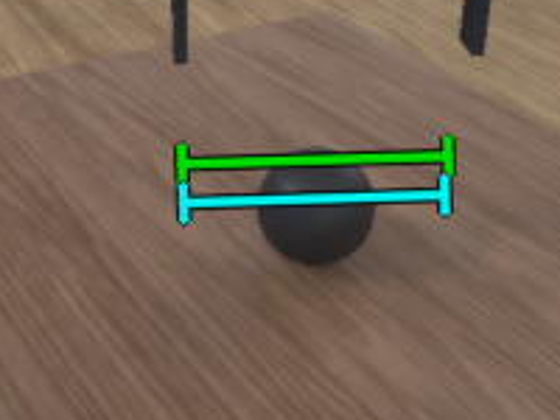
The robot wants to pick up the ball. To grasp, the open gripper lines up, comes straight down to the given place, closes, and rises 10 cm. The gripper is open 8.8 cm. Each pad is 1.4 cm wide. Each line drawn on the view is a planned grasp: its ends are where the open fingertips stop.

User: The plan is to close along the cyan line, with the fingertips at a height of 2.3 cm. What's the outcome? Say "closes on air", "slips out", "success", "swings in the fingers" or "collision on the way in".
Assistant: success
